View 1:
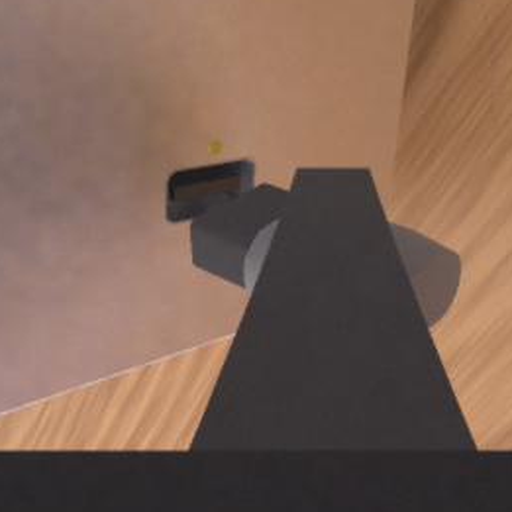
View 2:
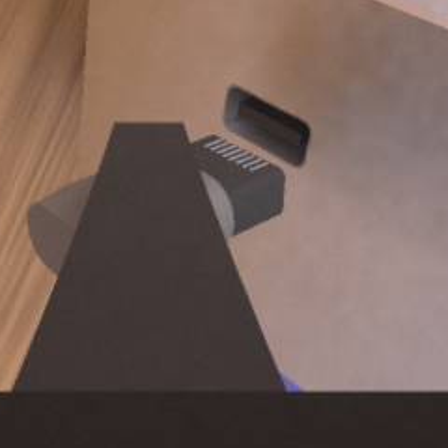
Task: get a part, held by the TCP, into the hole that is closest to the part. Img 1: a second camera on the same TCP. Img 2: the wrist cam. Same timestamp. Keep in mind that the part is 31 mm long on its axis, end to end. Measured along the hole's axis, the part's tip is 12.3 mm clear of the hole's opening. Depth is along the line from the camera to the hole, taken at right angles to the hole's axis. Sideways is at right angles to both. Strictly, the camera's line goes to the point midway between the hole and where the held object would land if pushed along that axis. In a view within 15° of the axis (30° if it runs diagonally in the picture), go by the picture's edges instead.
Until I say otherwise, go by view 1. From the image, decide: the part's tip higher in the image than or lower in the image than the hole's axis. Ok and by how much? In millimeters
Lower, 2.9 mm
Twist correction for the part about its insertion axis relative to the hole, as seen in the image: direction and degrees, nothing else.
clockwise 9°
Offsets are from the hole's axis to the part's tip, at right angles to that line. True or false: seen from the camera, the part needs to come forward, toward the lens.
False
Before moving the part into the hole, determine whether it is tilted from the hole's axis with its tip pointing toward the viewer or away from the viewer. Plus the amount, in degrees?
Toward, 7 deg
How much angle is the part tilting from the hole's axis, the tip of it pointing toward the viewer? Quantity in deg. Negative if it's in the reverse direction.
+7
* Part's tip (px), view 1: (230, 222)
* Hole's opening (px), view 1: (211, 190)
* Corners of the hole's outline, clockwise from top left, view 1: (168, 172), (254, 157), (251, 205), (166, 224)
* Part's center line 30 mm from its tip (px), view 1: (415, 297)
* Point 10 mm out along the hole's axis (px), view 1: (253, 211)
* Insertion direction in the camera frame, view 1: [-0.69, -0.28, 0.67]
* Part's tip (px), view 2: (246, 172)
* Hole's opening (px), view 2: (265, 125)
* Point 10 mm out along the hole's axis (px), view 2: (225, 147)
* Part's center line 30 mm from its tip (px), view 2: (70, 246)
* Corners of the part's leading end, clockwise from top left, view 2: (211, 131), (287, 170), (283, 216), (209, 175)
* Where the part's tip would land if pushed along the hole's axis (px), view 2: (296, 143)
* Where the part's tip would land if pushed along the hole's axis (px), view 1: (178, 195)
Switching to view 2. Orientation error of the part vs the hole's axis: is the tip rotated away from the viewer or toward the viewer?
Toward
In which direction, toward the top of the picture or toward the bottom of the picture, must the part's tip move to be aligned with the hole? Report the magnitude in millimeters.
Up, 4.7 mm
